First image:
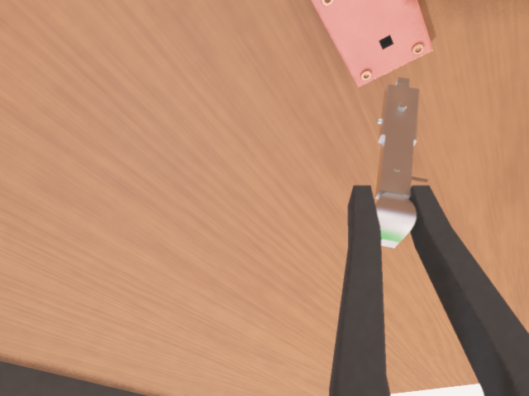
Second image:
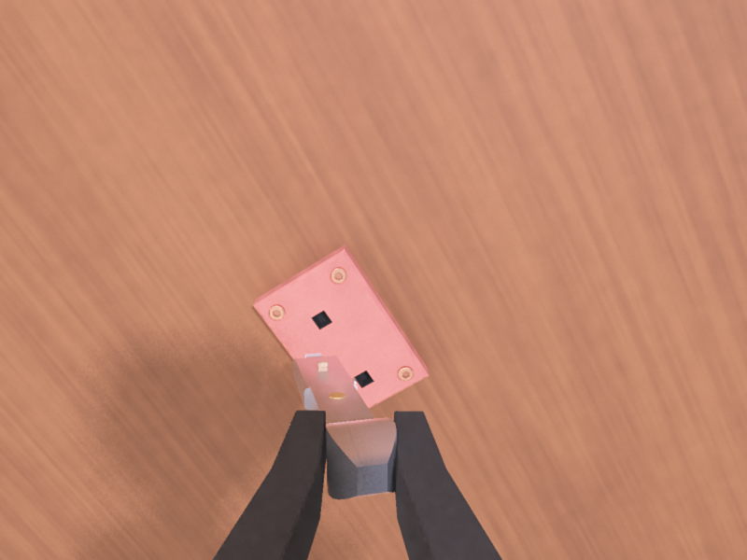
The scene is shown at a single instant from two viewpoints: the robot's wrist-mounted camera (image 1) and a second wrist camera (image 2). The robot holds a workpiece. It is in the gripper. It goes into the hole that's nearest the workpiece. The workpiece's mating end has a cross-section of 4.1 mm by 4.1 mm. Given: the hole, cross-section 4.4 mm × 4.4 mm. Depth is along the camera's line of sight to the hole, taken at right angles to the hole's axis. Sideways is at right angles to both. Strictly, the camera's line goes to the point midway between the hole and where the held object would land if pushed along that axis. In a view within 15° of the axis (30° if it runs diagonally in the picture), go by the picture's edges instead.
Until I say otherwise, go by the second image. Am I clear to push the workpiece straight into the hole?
No. Tilt the workpiece's tail end 11.3° to the left and 13.4° away from the viewer, pivoting on its tip. Twist it 33.1° anticlockwise, as seen from its tail end. Then push it straight in.
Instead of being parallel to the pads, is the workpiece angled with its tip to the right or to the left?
left
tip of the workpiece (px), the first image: [402, 81]
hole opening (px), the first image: [386, 42]
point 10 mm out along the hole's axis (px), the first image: [391, 55]
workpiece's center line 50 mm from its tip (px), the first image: [392, 200]
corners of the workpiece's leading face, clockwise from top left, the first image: [398, 76], [409, 78], [406, 86], [394, 85]
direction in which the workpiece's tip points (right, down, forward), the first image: [0.22, -0.87, 0.45]
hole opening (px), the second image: [321, 320]
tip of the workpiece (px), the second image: [313, 361]
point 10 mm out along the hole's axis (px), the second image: [318, 333]
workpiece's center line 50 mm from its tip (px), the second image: [353, 440]
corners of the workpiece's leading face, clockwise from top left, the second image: [305, 354], [320, 352], [321, 367], [305, 369]
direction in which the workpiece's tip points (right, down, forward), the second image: [-0.24, -0.14, 0.96]
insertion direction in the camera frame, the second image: [0.00, -0.33, 0.94]
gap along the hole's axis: 27.1 mm
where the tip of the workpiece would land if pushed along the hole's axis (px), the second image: [321, 320]
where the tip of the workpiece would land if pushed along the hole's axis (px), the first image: [386, 42]
